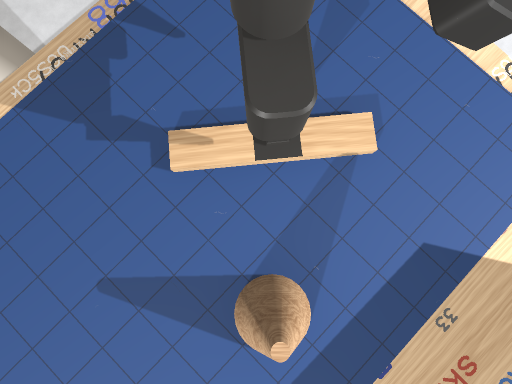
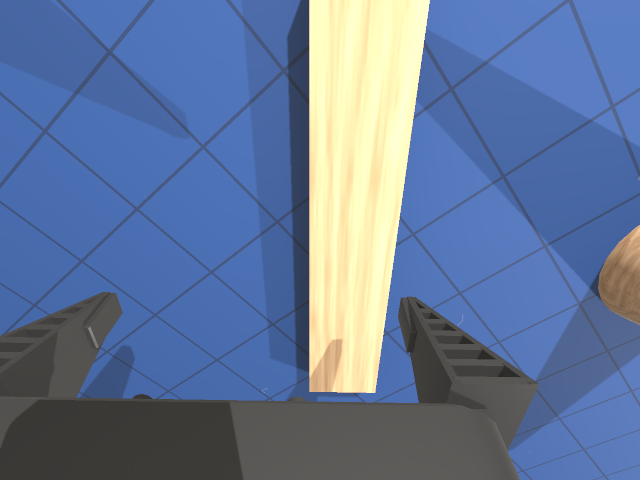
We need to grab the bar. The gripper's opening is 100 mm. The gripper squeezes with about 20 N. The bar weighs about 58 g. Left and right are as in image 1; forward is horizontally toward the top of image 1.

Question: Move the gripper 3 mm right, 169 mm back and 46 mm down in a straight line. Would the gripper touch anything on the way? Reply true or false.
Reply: true
